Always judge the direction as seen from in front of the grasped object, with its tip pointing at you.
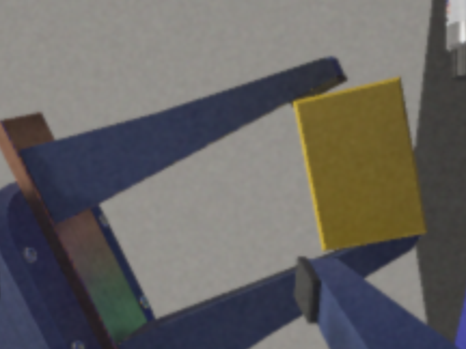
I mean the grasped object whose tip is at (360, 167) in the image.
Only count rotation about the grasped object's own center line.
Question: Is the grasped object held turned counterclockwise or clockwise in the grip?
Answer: clockwise
